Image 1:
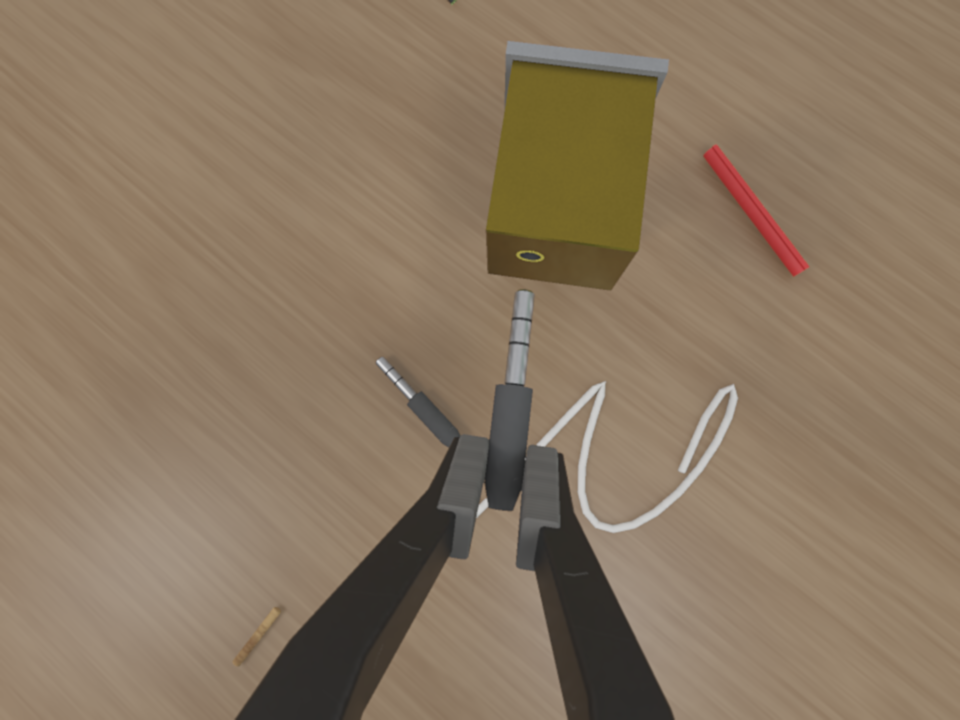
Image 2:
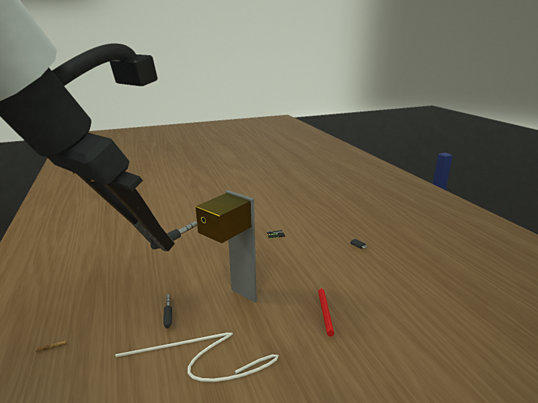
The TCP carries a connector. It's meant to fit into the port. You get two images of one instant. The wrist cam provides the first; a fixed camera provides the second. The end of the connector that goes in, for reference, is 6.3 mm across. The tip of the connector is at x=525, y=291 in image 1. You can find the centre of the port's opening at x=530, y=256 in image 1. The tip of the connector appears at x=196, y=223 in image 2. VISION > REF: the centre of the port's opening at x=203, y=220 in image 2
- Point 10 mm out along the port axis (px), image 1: x=525, y=286
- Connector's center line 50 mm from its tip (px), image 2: x=164, y=240
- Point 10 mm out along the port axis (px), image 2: x=197, y=222
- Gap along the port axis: 11.4 mm
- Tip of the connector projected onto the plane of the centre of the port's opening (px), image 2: x=203, y=220
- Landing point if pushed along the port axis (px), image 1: x=530, y=256
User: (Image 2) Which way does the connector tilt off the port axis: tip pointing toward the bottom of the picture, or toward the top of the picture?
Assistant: Up
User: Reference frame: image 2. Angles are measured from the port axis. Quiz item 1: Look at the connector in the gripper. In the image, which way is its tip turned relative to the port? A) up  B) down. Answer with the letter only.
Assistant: A
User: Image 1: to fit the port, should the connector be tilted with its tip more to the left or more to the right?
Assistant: right
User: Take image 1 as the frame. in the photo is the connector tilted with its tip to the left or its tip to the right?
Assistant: left
